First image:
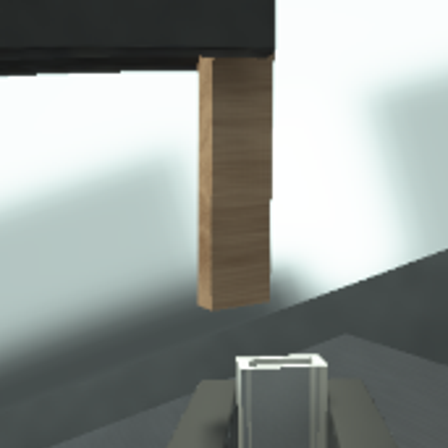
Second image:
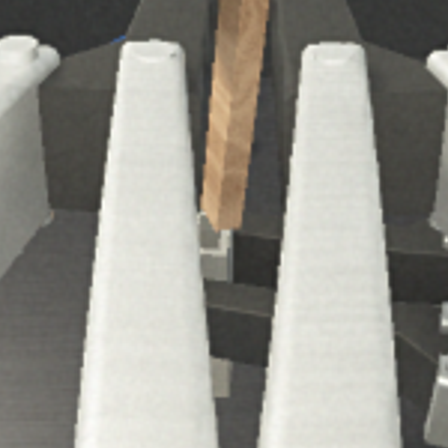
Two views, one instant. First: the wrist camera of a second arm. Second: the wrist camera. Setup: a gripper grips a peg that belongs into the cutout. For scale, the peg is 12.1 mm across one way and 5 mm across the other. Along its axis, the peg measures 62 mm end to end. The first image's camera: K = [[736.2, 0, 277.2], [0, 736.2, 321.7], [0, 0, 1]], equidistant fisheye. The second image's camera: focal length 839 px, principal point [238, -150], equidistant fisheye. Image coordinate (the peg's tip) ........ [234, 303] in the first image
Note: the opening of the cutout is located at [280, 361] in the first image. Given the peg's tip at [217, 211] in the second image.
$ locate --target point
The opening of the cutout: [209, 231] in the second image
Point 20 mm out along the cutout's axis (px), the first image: [279, 255]
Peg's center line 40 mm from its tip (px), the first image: [236, 77]
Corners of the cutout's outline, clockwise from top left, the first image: [246, 359], [310, 356], [315, 363], [249, 366]
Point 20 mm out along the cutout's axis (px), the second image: [207, 154]
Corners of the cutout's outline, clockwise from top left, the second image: [200, 214], [224, 215], [218, 249], [193, 248]
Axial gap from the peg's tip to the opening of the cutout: 11.9 mm
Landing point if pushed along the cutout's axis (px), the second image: [218, 257]
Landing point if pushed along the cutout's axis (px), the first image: [235, 367]
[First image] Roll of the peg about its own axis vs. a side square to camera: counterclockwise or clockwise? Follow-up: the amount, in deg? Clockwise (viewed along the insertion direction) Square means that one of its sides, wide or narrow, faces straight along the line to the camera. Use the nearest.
Counterclockwise, 31°
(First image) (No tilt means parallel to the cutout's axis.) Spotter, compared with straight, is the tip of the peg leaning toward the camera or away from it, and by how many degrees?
Away from the camera, 6°
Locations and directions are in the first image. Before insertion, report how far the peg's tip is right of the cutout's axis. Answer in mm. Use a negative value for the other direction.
-8.4
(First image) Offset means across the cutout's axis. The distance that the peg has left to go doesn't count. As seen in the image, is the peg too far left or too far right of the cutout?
Too far left
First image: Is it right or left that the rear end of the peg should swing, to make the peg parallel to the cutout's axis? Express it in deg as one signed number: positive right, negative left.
-2
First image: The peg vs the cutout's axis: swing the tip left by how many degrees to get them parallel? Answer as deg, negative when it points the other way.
-2
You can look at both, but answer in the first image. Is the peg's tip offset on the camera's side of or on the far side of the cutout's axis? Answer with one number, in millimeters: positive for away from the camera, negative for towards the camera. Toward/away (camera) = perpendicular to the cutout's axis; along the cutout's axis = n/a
-3.8
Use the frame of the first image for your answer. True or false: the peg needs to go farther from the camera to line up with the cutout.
True
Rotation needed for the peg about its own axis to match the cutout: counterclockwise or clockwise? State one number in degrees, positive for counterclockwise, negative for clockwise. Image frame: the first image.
-26
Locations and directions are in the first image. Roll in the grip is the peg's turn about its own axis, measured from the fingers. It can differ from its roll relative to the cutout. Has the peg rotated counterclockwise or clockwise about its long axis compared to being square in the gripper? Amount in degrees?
Counterclockwise, 22°
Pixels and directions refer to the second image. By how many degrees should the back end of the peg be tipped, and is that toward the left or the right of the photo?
6°, toward the left.
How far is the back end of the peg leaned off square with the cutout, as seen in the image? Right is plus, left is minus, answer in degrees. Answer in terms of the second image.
6°
